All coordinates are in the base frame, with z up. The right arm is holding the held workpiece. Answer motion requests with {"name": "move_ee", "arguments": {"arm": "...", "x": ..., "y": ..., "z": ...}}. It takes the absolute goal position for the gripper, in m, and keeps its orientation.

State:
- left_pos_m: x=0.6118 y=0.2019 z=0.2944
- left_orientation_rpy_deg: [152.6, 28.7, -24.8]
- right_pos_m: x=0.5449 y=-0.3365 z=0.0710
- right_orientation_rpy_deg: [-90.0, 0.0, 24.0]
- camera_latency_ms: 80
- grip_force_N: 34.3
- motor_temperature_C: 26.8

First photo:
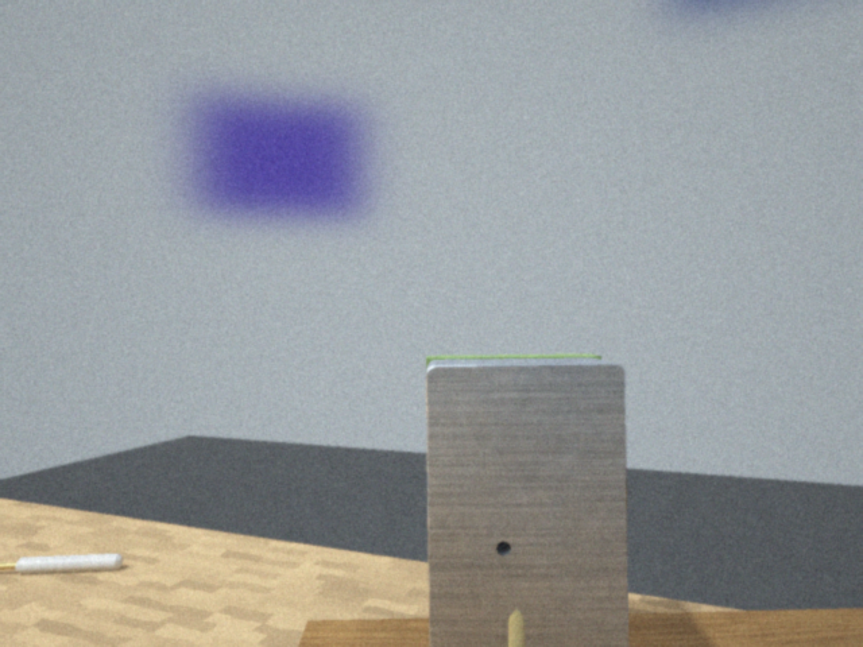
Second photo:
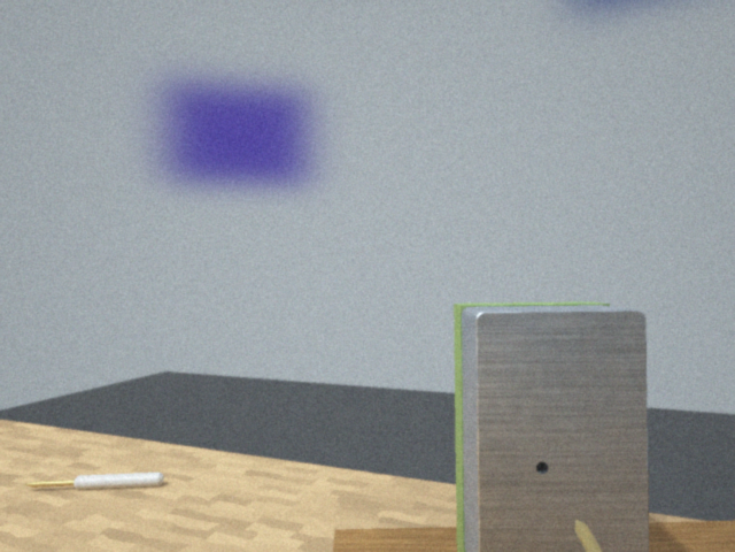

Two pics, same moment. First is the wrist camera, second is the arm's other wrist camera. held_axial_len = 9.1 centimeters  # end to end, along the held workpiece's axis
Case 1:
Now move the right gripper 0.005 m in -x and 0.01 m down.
{"name": "move_ee", "arguments": {"arm": "right", "x": 0.5399, "y": -0.3365, "z": 0.0610}}
